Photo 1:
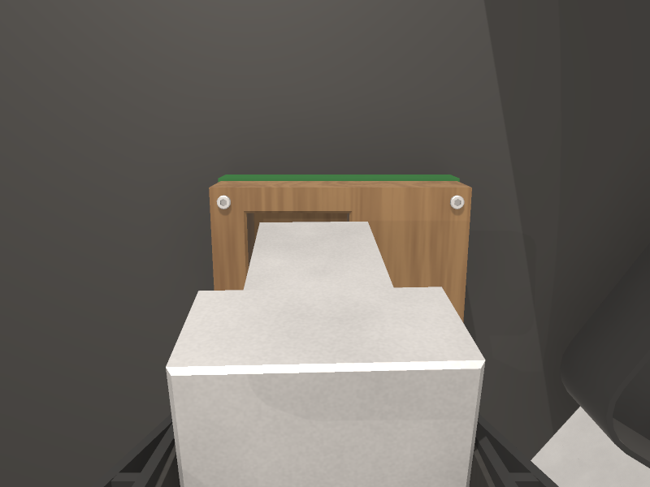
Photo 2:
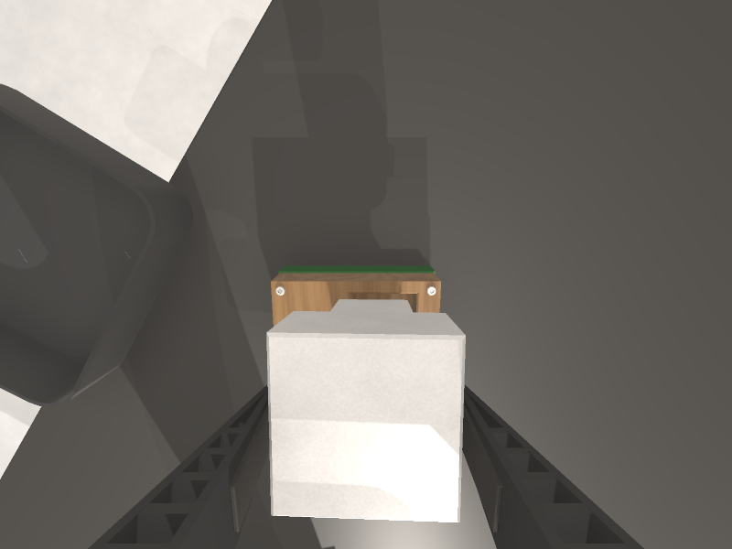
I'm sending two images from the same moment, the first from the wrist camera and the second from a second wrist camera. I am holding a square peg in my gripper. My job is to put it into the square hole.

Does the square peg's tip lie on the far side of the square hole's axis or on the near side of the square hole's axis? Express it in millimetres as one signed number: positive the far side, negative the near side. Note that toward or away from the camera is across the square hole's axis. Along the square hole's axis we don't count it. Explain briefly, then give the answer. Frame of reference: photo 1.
Photo 1: tip at [314, 271], square hole at [298, 263]
Photo 2: tip at [372, 333], square hole at [383, 325]
Let g be the gap along the axis, d the offset away from photo 1's camera, and s the offset to the right in photo 1
s ≈ 6.3 mm
In photo 1 it looks 1.9 mm out along the axis: 0.27 g + 0.96 d - 0.06 s = 1.9
In photo 2 it looks 3.4 mm out along the axis: 0.36 g - 0.9 d - 0.25 s = 3.4
Solving: g = 11.6 mm, d = -0.9 mm
So: -0.9

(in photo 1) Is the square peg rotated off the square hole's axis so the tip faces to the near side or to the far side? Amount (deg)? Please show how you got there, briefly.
If it were straight, the square peg would be seen about 16° from end-on
It's seen about 24° from end-on
Its tail end leans 24 - 16 = 8° to the far side, so its tip points to the near side
So: near side, 8°

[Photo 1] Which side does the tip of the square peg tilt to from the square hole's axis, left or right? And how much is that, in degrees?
left, 3°
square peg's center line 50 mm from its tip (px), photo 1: [318, 342]
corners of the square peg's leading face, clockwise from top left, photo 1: [259, 222], [367, 221], [364, 316], [263, 318]
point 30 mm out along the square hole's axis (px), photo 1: [294, 287]
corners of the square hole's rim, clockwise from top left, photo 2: [350, 294], [417, 294], [415, 355], [350, 355]
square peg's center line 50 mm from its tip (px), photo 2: [370, 364]
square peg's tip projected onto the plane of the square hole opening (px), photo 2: [372, 325]
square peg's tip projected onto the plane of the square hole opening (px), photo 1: [314, 263]

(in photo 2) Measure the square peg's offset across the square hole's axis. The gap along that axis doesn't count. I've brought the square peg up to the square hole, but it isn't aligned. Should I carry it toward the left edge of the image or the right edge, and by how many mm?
The right edge, 6.4 mm

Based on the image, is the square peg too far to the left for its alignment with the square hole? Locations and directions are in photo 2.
Yes
